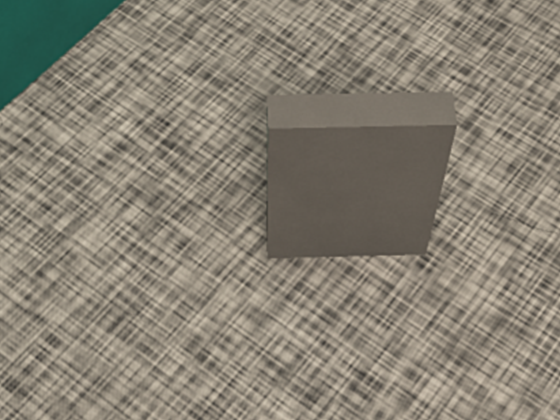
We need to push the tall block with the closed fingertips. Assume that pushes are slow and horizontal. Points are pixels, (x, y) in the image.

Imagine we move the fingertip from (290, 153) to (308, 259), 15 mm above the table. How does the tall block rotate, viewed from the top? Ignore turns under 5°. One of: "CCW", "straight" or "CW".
CCW
